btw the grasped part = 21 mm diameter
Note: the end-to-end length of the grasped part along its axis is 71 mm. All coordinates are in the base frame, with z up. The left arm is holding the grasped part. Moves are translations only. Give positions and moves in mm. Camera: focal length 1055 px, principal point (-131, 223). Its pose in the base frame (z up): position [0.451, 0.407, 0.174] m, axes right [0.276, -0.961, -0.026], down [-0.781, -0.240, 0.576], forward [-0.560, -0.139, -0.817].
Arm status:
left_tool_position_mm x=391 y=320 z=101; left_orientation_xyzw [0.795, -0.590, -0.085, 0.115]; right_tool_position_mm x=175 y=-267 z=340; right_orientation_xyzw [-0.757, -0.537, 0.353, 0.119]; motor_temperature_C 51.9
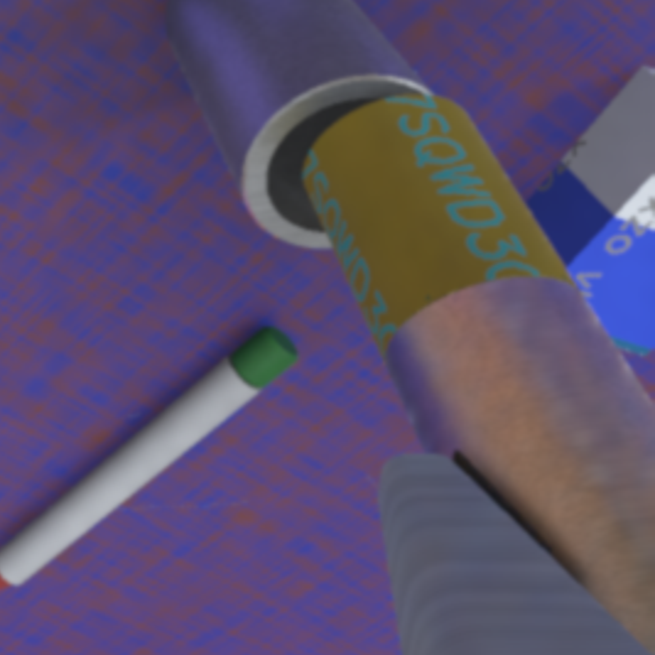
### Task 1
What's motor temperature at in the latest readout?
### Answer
51.9 C

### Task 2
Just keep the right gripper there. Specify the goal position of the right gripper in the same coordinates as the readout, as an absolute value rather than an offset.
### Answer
x=175 y=-267 z=340
